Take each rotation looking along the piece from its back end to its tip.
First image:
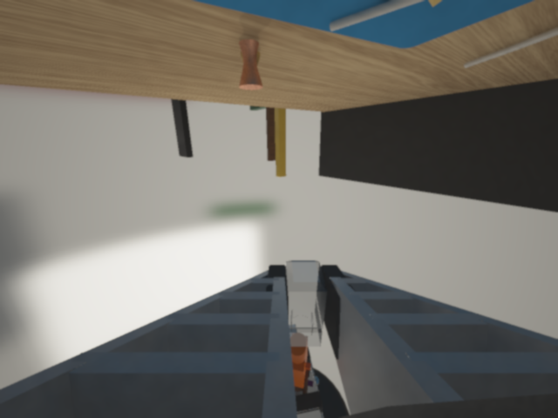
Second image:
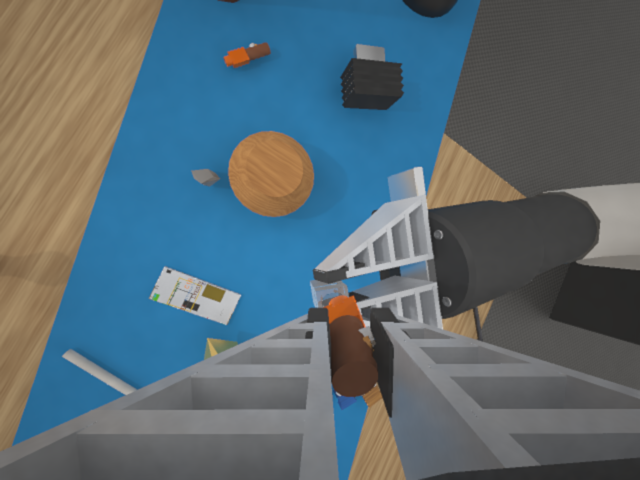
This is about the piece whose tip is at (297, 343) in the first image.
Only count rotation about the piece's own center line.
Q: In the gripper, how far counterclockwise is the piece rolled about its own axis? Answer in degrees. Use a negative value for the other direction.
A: 22
